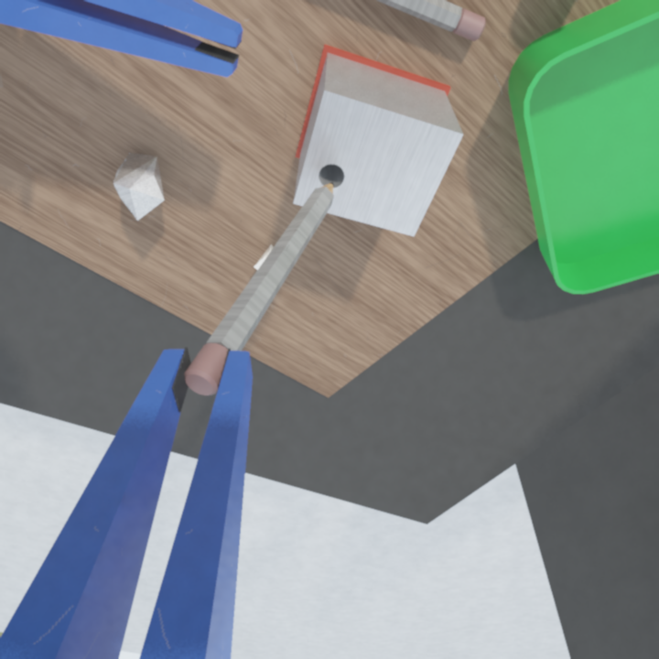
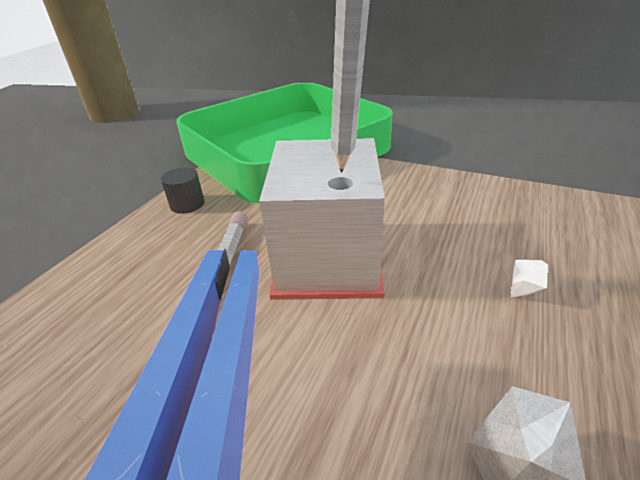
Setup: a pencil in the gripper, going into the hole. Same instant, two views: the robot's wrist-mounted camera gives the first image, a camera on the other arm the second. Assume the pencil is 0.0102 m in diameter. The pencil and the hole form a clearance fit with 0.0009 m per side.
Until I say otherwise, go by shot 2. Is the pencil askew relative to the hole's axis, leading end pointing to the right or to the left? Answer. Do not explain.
left
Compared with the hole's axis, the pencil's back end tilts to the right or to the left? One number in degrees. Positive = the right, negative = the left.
4
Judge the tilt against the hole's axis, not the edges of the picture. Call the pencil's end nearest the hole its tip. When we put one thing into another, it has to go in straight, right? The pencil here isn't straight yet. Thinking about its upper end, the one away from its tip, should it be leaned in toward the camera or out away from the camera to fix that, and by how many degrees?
Out away from the camera, 16 degrees.
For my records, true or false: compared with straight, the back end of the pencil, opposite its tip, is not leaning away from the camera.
True
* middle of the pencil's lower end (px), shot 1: (332, 183)
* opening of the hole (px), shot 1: (331, 176)
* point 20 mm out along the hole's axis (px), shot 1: (330, 197)
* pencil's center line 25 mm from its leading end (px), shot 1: (315, 209)
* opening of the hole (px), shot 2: (340, 183)
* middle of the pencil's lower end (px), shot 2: (341, 172)
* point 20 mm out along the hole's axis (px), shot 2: (339, 142)
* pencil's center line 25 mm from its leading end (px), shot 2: (344, 126)
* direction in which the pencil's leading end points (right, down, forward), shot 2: [-0.02, 0.61, 0.79]
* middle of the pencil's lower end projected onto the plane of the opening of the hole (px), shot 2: (341, 182)
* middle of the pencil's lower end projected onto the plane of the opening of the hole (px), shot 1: (332, 177)
